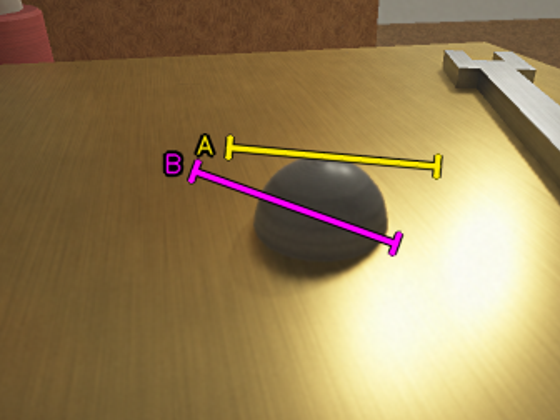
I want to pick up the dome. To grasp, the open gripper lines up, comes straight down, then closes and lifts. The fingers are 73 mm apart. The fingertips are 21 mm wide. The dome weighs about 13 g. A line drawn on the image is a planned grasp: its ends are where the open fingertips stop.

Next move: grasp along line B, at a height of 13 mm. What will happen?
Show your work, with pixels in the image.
Open fingertips: (194, 171) and (395, 243)
Way in: clear.
The fingers overlap it by 7 mm from their tips.
They meet a corner or a slope.
That's too steep for friction to hold.
Answer: It slips out of the fingers as they lift.
